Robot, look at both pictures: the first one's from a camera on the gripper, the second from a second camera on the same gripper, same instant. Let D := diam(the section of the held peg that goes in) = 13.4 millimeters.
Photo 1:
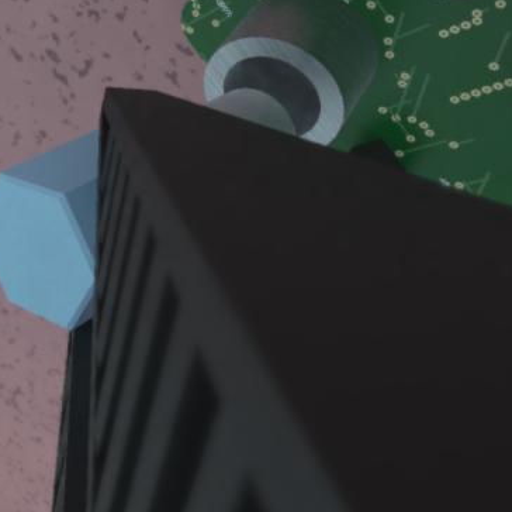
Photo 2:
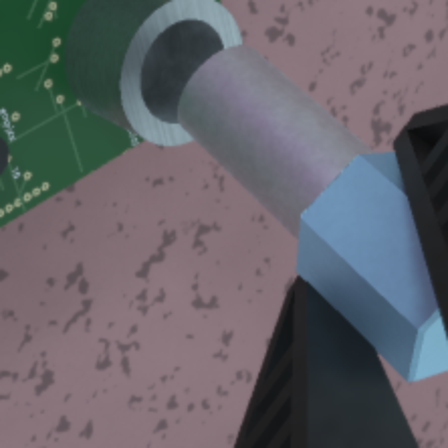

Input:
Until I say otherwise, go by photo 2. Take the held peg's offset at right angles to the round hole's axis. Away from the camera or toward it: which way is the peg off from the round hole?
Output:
toward
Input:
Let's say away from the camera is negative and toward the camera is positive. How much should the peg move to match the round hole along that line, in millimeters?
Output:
-1 mm
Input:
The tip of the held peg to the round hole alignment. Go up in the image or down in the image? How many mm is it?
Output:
0 mm
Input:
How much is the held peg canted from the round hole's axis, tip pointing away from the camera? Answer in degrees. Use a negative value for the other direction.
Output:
-11
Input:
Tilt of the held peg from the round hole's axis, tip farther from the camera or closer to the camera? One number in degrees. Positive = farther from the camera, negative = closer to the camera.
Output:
-11
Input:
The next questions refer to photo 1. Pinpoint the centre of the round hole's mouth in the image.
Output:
(270,98)
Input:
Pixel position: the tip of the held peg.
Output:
(250,136)
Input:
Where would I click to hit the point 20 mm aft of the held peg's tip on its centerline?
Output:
(161,183)
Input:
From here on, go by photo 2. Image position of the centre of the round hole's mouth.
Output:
(184,71)
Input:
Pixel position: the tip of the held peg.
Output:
(220,90)
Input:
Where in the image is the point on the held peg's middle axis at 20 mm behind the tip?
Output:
(326,187)
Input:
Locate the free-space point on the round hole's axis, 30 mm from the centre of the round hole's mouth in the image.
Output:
(345,140)
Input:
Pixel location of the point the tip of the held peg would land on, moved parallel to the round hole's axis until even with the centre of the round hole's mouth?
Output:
(178,72)
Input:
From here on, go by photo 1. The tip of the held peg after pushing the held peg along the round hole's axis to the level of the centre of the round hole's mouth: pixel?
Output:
(277,99)
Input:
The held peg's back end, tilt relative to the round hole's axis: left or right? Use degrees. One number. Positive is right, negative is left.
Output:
-15
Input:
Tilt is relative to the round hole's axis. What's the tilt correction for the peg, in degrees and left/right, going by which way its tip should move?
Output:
15° left
